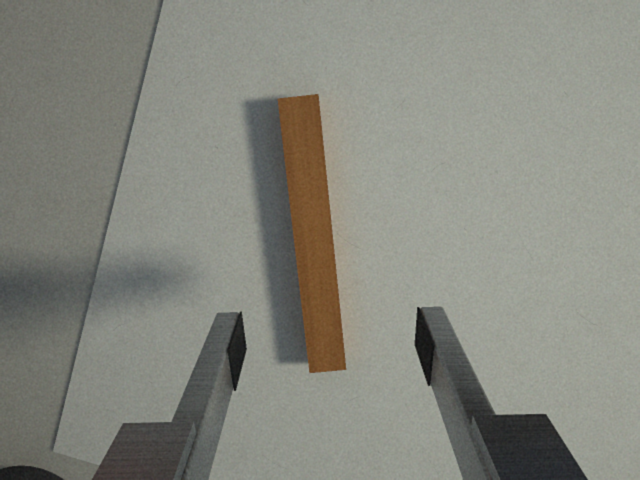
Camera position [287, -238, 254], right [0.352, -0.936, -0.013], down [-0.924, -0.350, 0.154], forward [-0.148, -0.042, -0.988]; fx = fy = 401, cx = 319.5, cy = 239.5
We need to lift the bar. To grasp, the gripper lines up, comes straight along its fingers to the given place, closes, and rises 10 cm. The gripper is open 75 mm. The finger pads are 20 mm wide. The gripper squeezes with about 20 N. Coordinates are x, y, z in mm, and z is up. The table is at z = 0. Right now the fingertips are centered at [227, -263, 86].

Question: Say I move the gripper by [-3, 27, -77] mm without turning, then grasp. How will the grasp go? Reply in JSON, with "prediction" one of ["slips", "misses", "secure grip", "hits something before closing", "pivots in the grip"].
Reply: {"prediction": "secure grip"}

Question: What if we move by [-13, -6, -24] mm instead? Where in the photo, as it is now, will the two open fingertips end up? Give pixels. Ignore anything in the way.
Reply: [255, 339] and [404, 335]

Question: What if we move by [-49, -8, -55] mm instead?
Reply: [249, 374] and [375, 371]

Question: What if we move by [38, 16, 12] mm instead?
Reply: [231, 241] and [421, 235]

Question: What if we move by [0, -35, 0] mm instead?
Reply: [318, 357] and [488, 353]
